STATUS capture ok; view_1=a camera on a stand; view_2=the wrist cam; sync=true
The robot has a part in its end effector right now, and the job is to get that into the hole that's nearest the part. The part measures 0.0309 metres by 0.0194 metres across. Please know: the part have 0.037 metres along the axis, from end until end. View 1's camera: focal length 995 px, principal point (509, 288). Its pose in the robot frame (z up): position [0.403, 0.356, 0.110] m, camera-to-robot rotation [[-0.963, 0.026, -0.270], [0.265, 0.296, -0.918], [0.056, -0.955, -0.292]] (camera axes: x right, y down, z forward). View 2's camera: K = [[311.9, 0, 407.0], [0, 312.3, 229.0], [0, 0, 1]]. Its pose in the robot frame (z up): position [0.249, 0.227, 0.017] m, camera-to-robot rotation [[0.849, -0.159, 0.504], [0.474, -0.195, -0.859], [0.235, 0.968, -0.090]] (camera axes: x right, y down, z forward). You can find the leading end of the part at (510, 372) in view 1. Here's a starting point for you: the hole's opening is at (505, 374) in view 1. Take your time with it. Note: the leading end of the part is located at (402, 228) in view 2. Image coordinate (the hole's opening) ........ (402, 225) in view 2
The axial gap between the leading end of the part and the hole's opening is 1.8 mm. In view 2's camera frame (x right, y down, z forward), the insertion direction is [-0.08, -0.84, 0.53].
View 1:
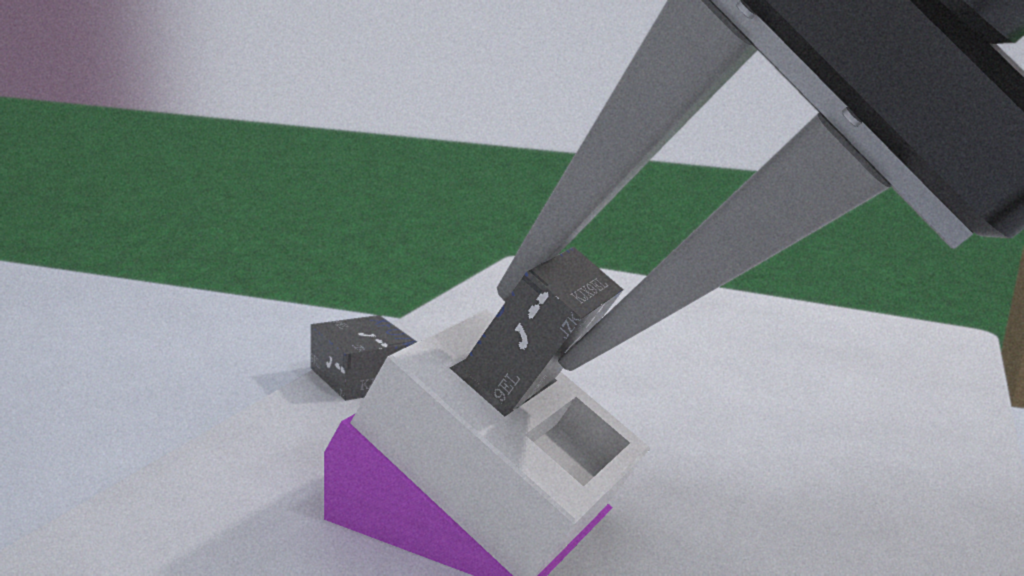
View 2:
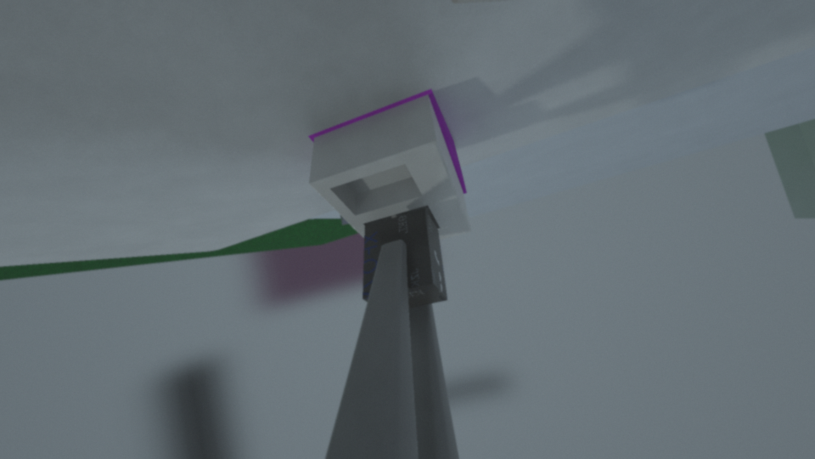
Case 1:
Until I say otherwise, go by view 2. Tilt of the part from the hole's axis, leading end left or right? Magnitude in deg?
Right, 1.4°
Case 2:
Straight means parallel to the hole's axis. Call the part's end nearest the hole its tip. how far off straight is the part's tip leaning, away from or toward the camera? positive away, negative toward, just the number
+2.5°
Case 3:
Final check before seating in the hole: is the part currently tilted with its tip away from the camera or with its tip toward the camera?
It is tilted with its tip 2.5° away from the camera.
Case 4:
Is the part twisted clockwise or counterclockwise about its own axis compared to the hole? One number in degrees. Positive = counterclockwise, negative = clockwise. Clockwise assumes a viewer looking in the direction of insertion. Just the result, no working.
+2.1
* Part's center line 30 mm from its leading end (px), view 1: (564, 298)
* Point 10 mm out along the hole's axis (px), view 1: (521, 350)
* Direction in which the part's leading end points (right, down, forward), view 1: [-0.50, 0.72, 0.48]
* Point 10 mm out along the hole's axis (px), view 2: (404, 243)
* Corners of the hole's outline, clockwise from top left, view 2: (362, 223), (427, 205), (440, 227), (381, 243)
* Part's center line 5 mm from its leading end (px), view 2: (402, 236)
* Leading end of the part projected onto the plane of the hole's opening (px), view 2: (401, 225)
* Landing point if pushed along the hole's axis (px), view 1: (507, 376)
